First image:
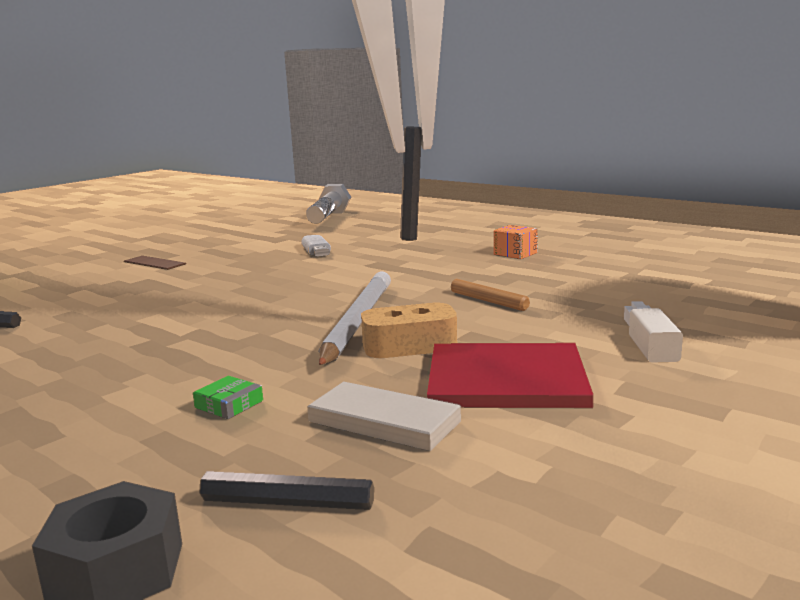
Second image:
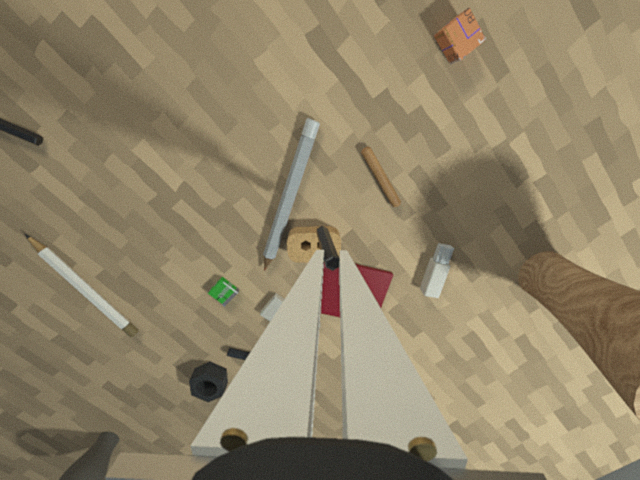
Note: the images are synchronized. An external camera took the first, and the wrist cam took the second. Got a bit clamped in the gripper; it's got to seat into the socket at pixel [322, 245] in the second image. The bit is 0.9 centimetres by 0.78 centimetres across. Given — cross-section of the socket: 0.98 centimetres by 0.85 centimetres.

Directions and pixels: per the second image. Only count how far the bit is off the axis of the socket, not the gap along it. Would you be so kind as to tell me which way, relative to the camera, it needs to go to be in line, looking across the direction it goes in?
Away from the camera

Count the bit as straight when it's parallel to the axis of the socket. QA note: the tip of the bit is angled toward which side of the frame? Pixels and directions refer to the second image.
Left
